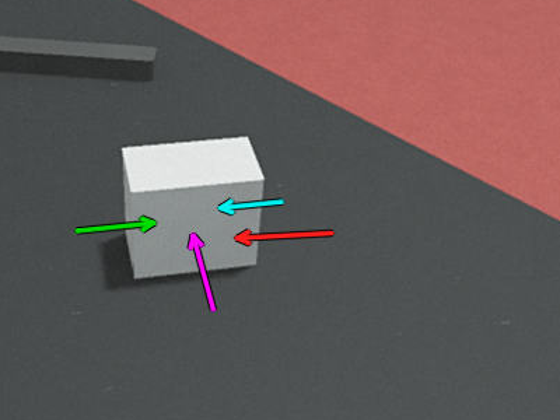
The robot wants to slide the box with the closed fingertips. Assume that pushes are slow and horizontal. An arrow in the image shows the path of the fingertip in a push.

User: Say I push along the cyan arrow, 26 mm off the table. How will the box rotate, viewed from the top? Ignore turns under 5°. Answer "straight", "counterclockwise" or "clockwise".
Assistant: straight

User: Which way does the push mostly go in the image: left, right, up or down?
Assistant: left

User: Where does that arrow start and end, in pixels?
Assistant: From (281, 201) to (220, 208)
